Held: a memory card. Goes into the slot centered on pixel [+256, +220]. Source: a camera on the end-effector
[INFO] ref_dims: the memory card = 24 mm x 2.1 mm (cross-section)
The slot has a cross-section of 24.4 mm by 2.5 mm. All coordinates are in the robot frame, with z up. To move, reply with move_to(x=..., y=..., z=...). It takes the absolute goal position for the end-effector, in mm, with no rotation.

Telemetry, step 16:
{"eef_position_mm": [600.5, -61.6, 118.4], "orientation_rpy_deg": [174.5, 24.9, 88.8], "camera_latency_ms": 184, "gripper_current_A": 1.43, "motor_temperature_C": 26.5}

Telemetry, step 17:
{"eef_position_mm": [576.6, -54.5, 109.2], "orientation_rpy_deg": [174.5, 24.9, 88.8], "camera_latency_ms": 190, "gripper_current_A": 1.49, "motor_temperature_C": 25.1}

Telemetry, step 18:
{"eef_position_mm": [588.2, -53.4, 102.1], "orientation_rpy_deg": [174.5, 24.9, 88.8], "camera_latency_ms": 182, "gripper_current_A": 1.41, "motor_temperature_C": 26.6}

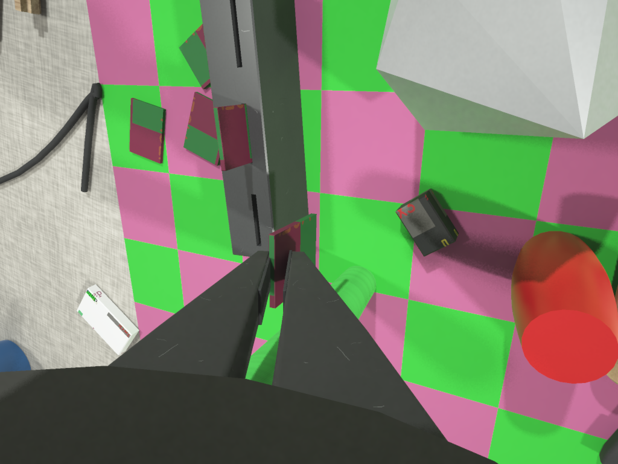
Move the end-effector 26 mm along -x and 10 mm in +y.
move_to(x=562.2, y=-43.4, z=102.1)
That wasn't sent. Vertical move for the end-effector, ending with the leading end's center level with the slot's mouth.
move_to(x=588.2, y=-53.4, z=81.4)
